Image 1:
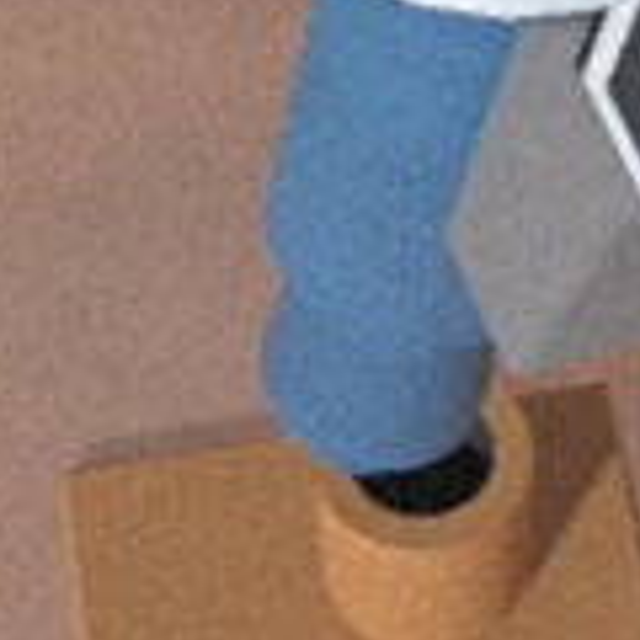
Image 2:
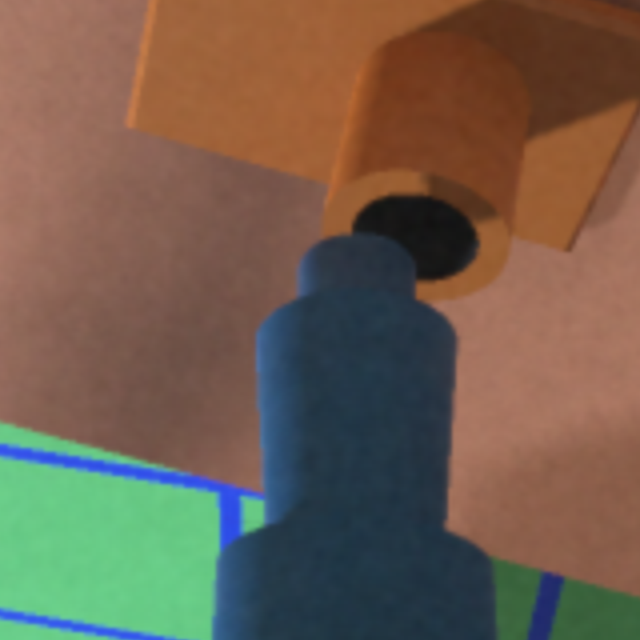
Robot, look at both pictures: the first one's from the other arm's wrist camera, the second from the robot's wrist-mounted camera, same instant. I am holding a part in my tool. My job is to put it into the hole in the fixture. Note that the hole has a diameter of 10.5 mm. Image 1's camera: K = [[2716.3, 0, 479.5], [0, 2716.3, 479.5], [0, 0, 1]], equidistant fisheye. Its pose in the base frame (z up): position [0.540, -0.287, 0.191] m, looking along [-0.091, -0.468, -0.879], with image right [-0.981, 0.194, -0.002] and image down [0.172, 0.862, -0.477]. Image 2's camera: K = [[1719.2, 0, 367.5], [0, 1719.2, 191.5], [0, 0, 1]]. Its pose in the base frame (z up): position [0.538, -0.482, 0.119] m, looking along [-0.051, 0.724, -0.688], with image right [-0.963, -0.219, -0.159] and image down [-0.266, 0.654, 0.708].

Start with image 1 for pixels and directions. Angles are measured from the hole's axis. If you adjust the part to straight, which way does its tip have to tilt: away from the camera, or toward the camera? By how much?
Toward the camera, 3 degrees

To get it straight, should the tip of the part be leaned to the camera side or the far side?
Lean it 3° to the camera side.

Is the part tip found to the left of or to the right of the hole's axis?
Left

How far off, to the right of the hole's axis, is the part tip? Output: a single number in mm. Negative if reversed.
-4.3
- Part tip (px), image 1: [357, 415]
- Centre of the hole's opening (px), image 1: [421, 452]
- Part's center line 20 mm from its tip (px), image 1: [406, 271]
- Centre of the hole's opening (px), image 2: [415, 238]
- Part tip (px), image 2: [357, 265]
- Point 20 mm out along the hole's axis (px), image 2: [377, 436]
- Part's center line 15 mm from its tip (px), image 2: [356, 432]
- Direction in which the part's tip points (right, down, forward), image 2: [0.00, -0.79, 0.61]
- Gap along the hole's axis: 5.2 mm
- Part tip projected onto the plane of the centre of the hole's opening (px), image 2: [367, 218]
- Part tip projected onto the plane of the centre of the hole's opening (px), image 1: [360, 452]

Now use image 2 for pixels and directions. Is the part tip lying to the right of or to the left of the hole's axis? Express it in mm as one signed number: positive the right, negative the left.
-4.1

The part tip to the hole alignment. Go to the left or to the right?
Right
